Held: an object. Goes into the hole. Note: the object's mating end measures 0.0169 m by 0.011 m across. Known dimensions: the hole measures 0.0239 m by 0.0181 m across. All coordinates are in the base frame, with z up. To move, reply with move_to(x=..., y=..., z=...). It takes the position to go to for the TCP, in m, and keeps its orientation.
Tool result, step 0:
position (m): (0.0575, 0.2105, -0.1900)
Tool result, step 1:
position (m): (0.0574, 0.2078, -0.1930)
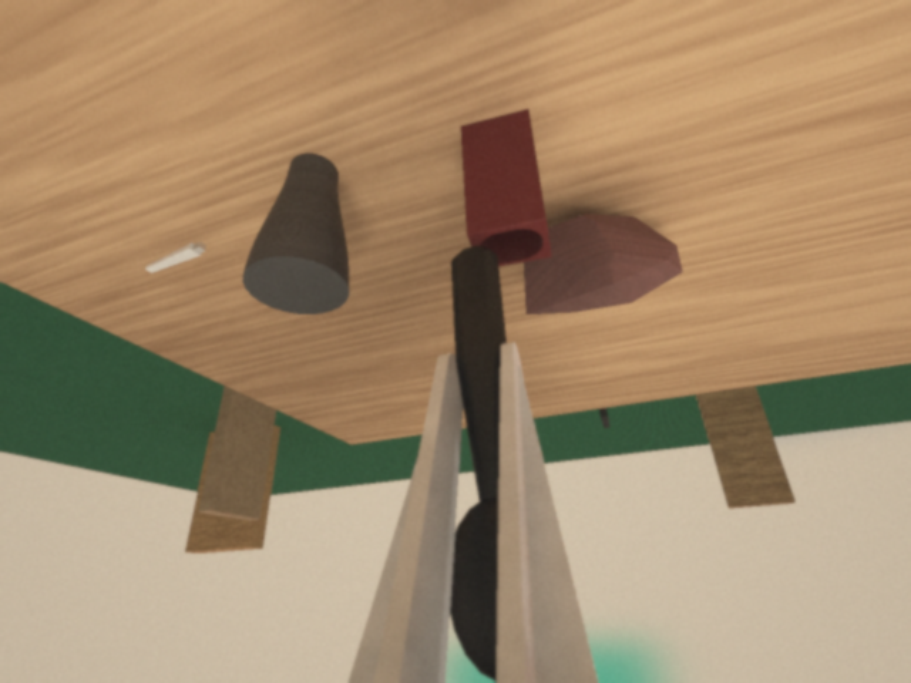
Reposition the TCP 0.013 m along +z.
move_to(x=0.0574, y=0.2078, z=-0.1800)
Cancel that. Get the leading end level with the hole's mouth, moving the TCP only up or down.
move_to(x=0.0574, y=0.2078, z=-0.1987)
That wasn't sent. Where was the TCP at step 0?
(0.0575, 0.2105, -0.1900)
